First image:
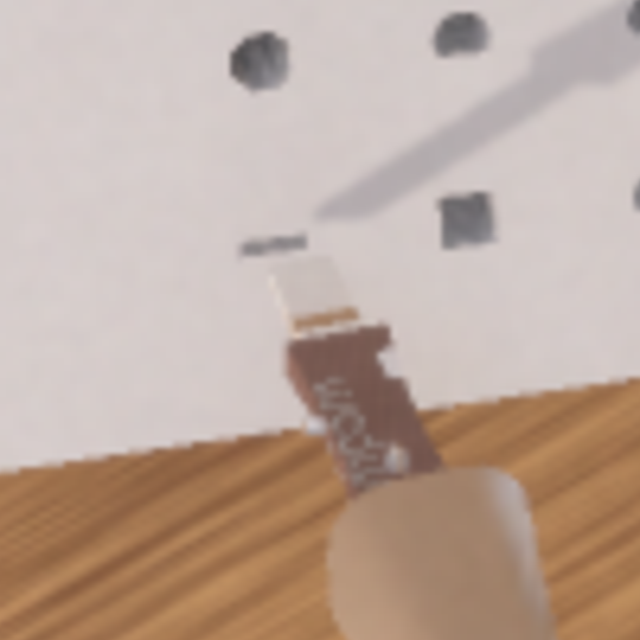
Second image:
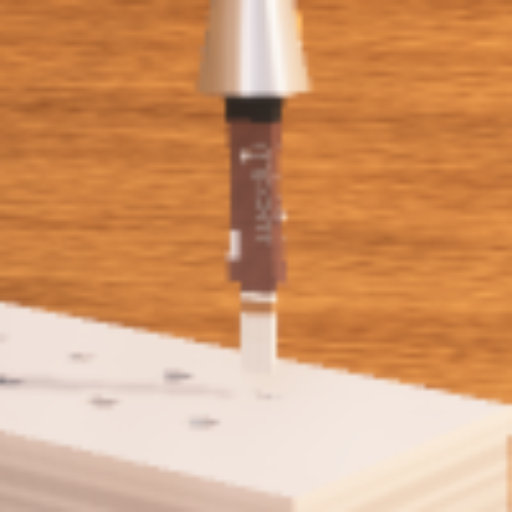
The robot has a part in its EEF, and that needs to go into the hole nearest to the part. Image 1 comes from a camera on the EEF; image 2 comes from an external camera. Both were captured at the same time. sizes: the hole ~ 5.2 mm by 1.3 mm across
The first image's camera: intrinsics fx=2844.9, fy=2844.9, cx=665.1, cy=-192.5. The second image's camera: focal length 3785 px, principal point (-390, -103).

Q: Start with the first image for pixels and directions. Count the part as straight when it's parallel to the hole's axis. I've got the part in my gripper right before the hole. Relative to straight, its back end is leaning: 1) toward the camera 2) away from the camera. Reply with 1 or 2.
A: 2
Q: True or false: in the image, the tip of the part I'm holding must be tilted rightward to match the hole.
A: True
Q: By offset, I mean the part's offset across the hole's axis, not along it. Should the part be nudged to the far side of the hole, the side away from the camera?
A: No
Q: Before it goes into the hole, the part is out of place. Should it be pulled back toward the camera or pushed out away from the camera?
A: Pulled back
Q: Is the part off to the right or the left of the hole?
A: It's off to the right.
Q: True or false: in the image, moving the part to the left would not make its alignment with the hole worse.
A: True
